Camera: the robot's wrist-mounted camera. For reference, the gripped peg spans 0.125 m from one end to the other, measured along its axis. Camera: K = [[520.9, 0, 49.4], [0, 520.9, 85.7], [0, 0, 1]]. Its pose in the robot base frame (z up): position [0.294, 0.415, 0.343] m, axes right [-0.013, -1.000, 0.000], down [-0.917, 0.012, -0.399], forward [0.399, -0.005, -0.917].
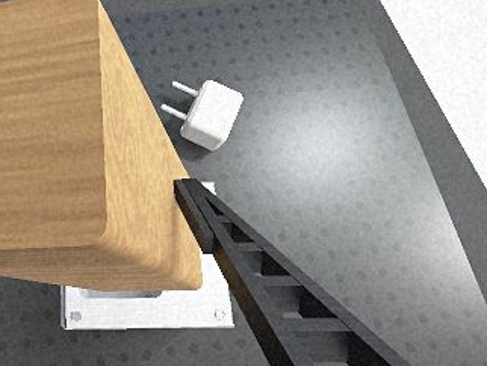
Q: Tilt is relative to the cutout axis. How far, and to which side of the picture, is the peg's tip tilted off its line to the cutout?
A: 20° to the right
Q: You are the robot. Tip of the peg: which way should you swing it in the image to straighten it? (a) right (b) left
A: b
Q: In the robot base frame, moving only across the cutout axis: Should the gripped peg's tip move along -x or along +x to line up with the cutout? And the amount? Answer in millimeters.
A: 1 mm +x
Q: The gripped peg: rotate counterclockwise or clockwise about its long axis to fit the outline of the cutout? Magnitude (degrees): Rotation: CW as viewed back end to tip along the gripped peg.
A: 1° counterclockwise
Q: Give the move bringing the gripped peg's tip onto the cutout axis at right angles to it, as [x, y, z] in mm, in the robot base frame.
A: [0.8, -0.6, 0.0]
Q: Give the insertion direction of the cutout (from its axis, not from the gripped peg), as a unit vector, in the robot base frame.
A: [0.00, 0.00, -1.00]
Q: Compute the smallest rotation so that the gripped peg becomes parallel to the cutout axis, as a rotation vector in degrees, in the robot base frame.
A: [20, -1, 0]
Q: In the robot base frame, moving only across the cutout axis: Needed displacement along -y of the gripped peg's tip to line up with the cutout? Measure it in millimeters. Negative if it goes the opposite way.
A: 1
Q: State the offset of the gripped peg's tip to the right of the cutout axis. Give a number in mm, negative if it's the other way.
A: -1
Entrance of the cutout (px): [118, 254]
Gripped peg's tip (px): [143, 234]
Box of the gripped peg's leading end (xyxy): [90, 177, 204, 291]
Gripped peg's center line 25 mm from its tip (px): [127, 223]
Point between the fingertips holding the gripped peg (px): [79, 186]
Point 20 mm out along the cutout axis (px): [124, 249]
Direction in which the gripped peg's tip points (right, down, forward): [0.34, 0.38, 0.86]
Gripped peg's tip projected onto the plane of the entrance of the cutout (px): [117, 255]
